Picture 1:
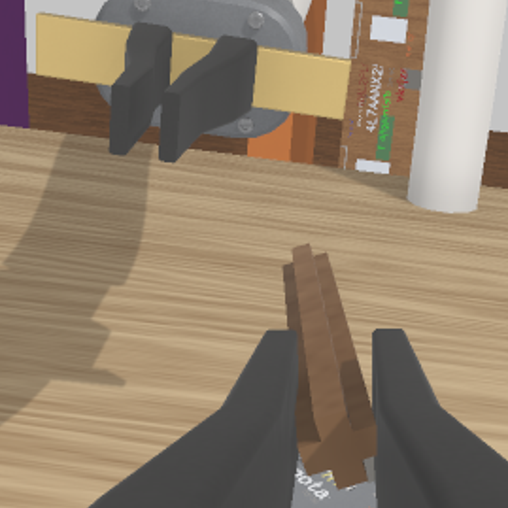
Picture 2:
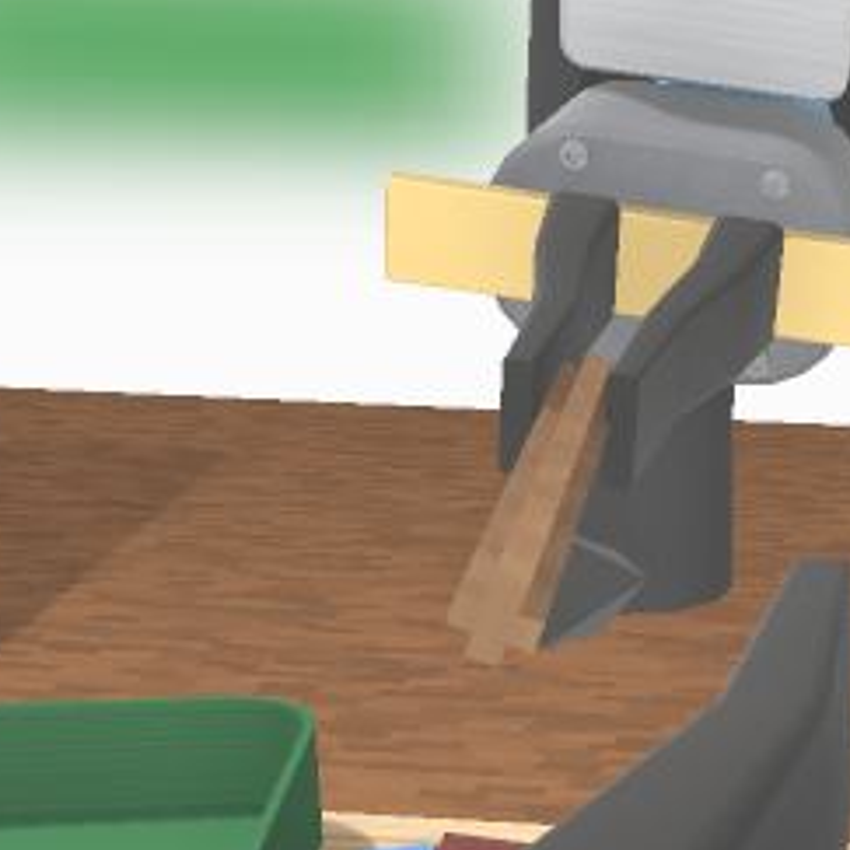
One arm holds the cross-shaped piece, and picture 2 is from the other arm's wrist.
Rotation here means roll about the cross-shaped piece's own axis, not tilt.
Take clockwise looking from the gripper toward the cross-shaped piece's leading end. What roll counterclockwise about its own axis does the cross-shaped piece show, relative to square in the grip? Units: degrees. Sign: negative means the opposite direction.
15.7
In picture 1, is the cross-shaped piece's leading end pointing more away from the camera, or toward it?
Away
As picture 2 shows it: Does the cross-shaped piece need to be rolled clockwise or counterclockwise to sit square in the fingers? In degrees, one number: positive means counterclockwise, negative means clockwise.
15.7
